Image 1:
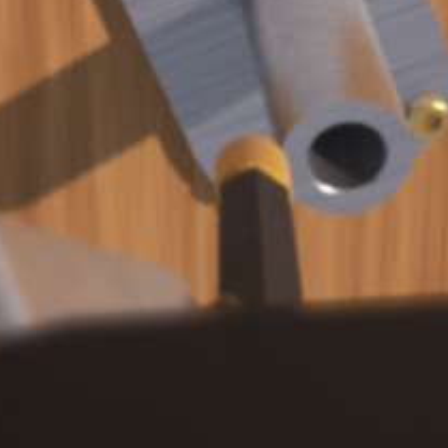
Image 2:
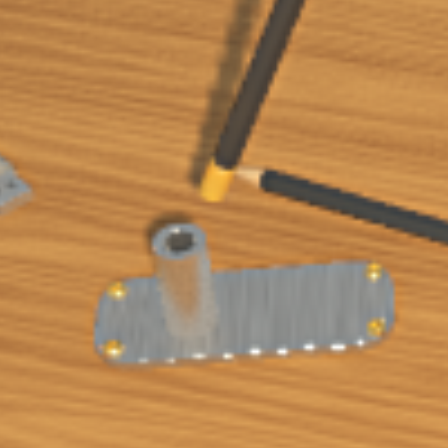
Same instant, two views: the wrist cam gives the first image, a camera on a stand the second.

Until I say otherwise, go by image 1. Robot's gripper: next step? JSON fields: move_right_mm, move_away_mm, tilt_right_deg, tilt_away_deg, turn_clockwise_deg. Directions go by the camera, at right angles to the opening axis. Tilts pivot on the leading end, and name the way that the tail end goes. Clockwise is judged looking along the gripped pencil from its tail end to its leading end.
{"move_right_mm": 9.9, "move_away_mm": 7.9, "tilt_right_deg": 1, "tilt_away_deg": 22, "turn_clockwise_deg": 0}
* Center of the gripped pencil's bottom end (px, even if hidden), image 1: [251, 169]
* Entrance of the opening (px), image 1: [347, 157]
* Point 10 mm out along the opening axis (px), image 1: [364, 216]
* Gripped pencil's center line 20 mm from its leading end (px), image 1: [254, 227]
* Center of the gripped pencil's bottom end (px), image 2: [211, 194]
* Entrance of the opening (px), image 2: [179, 241]
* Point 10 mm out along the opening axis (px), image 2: [175, 214]
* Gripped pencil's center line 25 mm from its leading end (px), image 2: [237, 129]
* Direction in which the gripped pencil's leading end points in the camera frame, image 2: [-0.42, 0.73, 0.54]
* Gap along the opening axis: 8.5 mm
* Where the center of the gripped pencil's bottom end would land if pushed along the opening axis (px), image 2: [214, 217]
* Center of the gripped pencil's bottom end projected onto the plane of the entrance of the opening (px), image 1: [240, 120]
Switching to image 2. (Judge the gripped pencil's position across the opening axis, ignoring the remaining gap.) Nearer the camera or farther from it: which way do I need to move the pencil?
Nearer the camera.
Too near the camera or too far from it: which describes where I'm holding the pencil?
Too far from it.
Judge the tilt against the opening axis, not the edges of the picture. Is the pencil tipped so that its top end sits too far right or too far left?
right
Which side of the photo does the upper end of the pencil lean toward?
The right.
